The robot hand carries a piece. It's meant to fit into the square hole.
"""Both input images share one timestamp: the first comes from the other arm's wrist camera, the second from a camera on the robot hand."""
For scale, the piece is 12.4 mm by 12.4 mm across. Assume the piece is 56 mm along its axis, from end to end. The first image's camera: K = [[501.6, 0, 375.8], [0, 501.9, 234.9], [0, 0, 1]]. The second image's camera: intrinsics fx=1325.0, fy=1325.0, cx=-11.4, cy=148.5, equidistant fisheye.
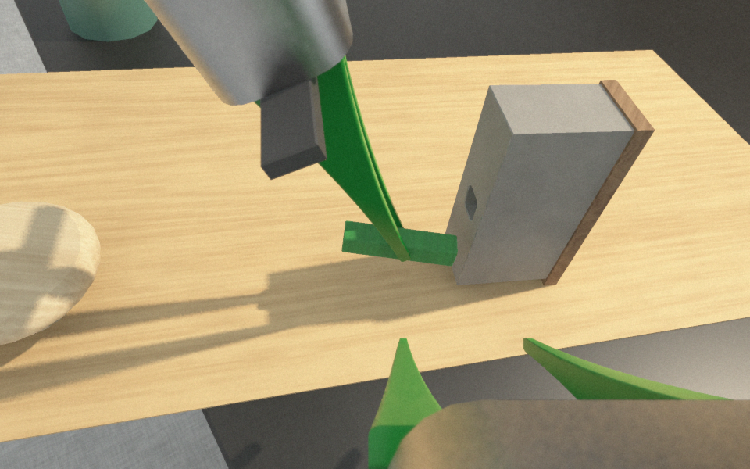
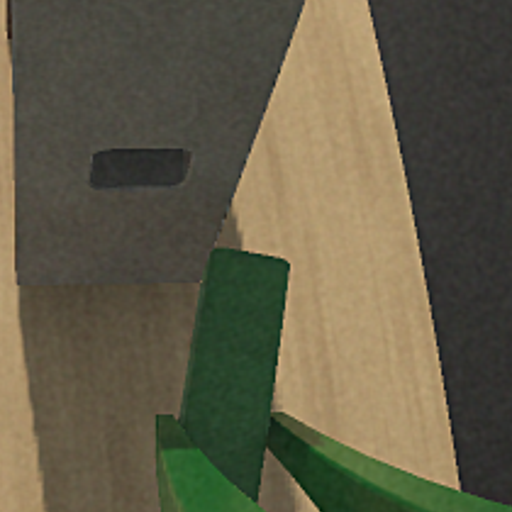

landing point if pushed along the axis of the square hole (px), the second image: [241, 211]
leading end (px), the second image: [245, 266]
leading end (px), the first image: [454, 250]
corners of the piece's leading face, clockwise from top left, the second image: [215, 245], [289, 259], [274, 286], [204, 273]
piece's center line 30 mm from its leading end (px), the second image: [218, 453]
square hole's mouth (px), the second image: [140, 170]
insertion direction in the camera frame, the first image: [0.99, -0.06, 0.16]
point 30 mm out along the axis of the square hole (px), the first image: [412, 205]
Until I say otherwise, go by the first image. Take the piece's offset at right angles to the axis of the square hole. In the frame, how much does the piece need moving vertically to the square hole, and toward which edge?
24 mm, toward the top edge
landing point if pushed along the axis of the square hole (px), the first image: [472, 249]
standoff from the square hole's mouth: 9 mm
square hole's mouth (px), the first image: [470, 202]
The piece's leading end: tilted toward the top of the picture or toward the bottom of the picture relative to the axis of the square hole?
down
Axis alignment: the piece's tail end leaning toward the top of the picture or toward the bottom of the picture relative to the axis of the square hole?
up
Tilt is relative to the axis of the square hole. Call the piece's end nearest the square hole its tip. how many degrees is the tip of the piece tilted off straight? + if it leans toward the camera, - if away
+5.6°
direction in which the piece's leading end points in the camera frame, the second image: [0.21, -0.87, 0.45]
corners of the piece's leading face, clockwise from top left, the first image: [456, 235], [457, 253], [451, 266], [451, 248]
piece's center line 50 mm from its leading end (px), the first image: [355, 237]
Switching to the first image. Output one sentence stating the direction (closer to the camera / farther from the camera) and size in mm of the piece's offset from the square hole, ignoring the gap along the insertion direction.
The piece is 1 mm farther from the camera.
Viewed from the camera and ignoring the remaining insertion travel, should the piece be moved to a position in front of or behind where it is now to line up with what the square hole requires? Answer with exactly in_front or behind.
in_front
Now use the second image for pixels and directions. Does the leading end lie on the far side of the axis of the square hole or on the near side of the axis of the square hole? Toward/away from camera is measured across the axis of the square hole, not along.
far side
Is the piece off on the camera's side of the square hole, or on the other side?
the other side
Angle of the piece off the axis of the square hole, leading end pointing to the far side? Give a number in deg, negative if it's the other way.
4.4
